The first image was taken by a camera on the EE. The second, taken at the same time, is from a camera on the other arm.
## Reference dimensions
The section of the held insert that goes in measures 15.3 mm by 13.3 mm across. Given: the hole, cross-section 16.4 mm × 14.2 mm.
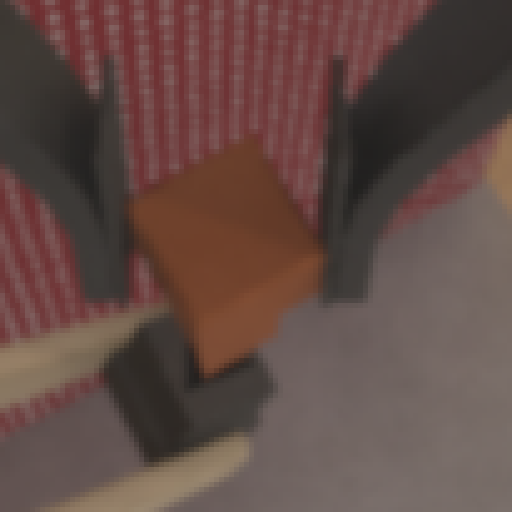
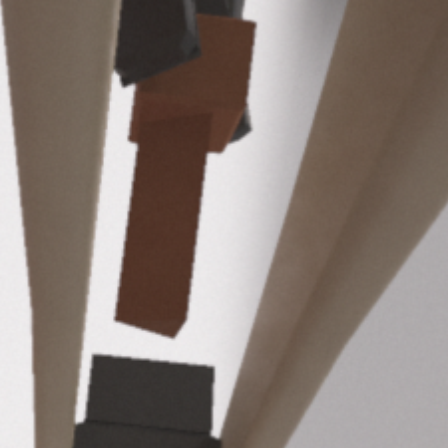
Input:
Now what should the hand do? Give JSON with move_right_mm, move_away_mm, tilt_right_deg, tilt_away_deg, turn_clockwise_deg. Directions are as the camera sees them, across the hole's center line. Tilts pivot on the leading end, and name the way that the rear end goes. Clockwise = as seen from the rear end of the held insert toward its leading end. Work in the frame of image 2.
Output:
{"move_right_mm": -1.3, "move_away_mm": 1.2, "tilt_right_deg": -3, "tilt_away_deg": 21, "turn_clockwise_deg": 3}

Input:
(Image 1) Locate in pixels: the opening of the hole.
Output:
(210, 355)

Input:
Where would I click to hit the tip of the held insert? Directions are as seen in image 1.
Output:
(228, 335)

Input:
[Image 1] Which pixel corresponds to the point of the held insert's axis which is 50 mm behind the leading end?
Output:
(226, 251)

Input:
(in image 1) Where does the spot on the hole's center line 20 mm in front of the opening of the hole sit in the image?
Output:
(243, 312)

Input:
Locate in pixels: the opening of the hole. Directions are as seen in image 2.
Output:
(146, 387)

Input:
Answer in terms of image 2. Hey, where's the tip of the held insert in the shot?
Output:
(158, 327)

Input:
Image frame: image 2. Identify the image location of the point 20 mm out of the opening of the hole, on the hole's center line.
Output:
(153, 303)

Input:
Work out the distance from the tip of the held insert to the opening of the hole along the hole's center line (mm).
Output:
13 mm

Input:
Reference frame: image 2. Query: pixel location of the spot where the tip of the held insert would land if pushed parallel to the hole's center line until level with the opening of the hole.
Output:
(153, 384)

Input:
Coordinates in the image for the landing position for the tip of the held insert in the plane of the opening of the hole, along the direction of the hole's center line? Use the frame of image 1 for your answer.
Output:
(207, 363)
